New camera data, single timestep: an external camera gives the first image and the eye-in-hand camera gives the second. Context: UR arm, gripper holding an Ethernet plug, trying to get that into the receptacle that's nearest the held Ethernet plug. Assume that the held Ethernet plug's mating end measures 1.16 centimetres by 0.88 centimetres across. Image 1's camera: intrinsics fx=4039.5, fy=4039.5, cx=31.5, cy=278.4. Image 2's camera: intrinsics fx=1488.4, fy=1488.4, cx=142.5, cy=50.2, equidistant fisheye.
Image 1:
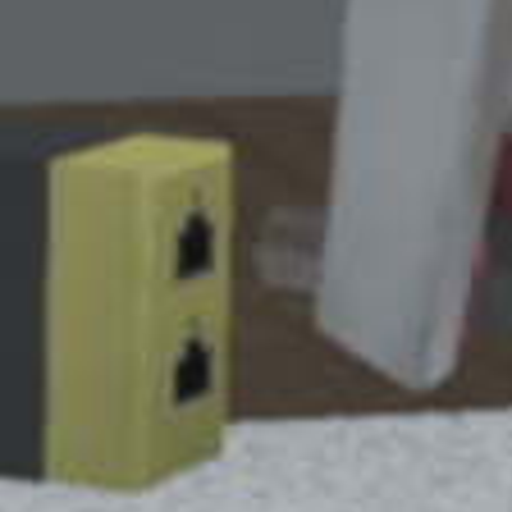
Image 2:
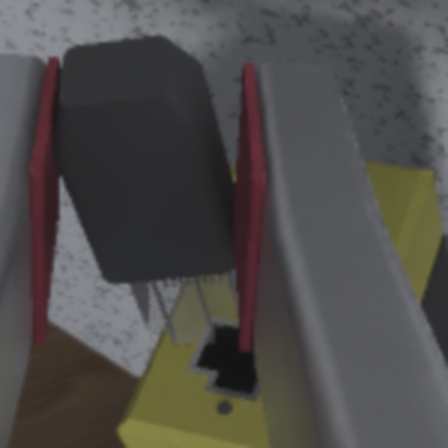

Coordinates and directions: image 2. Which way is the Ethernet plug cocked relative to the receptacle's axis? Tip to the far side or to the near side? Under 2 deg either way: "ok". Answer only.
ok

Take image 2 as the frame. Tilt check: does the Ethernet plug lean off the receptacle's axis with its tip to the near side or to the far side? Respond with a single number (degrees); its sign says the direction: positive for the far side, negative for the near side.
+1
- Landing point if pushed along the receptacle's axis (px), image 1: (208, 239)
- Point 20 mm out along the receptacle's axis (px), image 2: (217, 267)
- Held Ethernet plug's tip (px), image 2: (194, 308)
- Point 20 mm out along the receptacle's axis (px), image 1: (315, 265)
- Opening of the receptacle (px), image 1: (195, 251)
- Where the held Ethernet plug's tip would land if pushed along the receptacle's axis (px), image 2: (211, 353)
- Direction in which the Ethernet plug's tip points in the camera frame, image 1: [-0.86, -0.12, 0.49]
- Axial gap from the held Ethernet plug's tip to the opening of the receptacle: 11 mm
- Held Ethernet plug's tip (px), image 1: (273, 247)
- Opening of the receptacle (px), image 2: (247, 353)
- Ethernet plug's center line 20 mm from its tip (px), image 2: (163, 214)

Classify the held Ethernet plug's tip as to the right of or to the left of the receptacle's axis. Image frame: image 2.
Left

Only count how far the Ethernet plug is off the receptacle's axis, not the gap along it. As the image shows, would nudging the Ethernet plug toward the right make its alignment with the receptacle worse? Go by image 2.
No

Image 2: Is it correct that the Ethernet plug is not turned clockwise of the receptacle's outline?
Yes

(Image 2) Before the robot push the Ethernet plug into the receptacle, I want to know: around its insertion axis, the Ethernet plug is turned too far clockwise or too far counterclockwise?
Too far counterclockwise

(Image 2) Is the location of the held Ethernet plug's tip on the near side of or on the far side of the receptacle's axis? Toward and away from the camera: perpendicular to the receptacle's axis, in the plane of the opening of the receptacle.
Far side

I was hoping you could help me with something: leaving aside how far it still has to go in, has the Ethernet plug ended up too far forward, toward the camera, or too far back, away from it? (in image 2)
back
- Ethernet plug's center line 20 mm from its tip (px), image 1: (393, 262)
